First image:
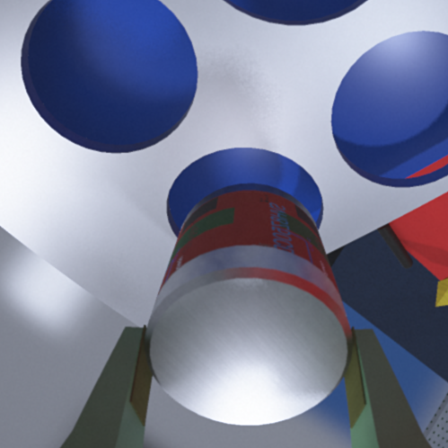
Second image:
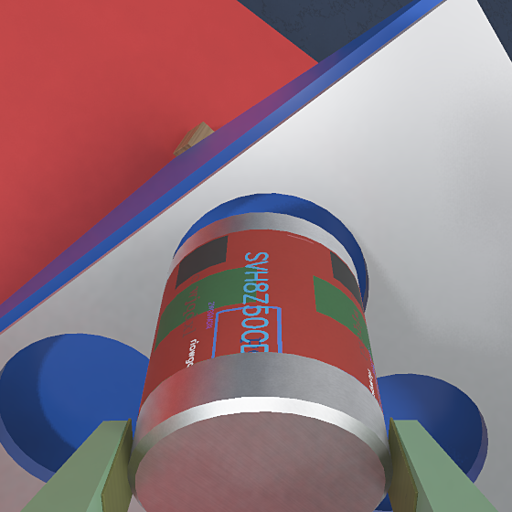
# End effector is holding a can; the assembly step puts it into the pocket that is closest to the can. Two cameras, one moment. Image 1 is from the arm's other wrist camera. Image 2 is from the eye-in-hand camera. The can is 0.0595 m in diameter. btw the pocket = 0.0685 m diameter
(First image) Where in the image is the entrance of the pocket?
[244, 215]
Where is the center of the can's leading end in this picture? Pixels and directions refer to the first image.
[249, 249]
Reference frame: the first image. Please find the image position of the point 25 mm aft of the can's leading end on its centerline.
[249, 280]
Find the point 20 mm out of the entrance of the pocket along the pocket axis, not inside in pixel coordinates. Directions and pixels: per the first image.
[244, 247]
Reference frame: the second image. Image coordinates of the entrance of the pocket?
[269, 291]
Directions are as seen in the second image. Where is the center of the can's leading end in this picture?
[262, 288]
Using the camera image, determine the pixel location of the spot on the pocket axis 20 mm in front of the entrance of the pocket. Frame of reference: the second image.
[269, 316]
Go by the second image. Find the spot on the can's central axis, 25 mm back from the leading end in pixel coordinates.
[262, 345]
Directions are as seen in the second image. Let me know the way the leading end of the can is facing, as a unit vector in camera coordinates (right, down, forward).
[-0.02, -0.62, 0.79]
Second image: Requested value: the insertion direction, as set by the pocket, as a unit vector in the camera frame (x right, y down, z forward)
[-0.03, -0.34, 0.94]
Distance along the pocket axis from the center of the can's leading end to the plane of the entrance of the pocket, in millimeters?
14 mm
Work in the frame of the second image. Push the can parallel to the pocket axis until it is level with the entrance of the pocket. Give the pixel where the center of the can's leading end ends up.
[262, 272]
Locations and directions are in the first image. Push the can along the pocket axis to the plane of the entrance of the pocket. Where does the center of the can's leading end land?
[249, 227]
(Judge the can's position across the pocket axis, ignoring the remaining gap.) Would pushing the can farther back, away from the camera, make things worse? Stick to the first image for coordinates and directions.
Yes
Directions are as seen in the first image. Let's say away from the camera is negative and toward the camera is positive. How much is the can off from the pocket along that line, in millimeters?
-7 mm
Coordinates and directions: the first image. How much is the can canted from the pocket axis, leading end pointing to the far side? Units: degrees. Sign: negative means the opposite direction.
+18
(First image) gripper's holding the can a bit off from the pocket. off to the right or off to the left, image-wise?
to the right
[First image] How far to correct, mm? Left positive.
2 mm
